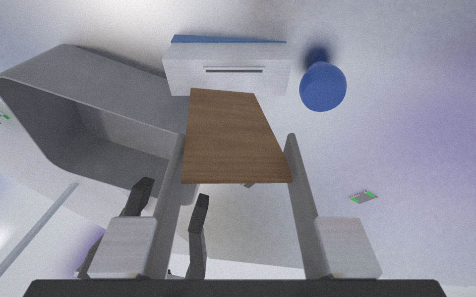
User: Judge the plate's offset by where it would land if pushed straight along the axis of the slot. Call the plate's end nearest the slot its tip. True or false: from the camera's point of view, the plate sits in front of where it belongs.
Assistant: False

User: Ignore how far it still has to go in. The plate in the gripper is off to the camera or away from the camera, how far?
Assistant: Away from the camera, 2.8 mm.

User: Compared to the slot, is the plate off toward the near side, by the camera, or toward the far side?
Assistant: Toward the far side, 2.8 mm.

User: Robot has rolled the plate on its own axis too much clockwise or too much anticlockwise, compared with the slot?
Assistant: clockwise

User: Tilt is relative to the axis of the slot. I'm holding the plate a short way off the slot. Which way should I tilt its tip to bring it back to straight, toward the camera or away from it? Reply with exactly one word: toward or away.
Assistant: toward

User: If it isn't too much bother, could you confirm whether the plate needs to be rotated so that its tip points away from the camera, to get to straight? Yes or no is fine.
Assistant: No

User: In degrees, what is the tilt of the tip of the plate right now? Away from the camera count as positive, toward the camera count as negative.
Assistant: +8°

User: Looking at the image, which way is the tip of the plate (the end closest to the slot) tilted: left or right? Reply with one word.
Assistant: left

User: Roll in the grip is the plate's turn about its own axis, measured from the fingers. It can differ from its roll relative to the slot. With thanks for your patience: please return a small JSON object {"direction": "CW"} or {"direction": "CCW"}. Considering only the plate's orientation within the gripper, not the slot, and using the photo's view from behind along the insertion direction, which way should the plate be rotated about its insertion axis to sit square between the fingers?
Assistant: {"direction": "CCW"}

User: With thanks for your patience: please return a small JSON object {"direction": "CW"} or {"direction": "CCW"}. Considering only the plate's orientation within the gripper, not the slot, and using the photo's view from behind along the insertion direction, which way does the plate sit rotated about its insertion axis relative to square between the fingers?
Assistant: {"direction": "CW"}

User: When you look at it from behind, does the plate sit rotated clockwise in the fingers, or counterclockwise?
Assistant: clockwise

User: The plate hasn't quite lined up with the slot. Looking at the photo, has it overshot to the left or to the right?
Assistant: It has overshot to the left.

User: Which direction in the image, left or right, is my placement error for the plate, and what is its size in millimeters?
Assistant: Left, 8.0 mm

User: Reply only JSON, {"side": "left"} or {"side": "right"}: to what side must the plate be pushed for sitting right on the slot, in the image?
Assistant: {"side": "right"}
